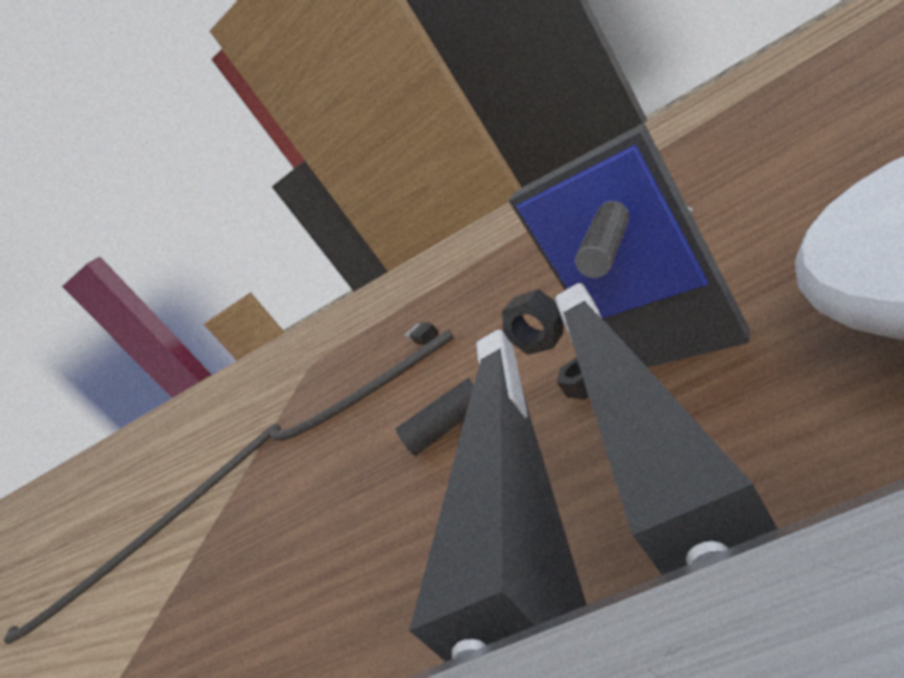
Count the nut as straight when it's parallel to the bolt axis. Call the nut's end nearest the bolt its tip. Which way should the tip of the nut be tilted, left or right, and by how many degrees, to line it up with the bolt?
Left, 7 degrees

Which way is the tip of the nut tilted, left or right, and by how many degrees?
Right, 7 degrees

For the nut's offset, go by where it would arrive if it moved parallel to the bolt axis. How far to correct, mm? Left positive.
-7.6 mm

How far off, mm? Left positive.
7.6 mm

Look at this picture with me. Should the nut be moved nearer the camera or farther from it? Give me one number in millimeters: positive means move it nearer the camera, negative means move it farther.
+22.9 mm
